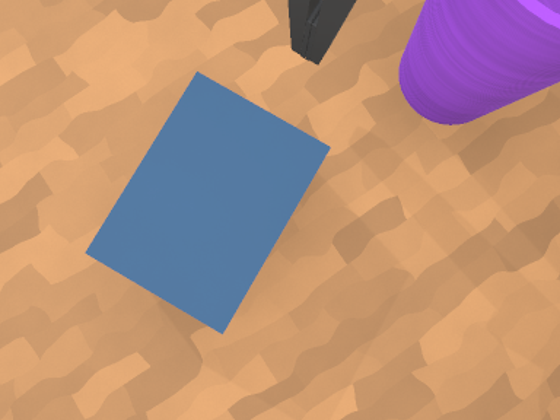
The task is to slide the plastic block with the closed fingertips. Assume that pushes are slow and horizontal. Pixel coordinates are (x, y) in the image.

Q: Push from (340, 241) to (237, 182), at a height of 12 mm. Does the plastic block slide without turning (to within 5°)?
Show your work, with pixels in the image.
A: In the image, it goes mostly left.
The center of mass is at (215, 207).
The push's line passes above the center of mass.
Pushing left, above the center of mass, turns it counterclockwise.
Answer: No
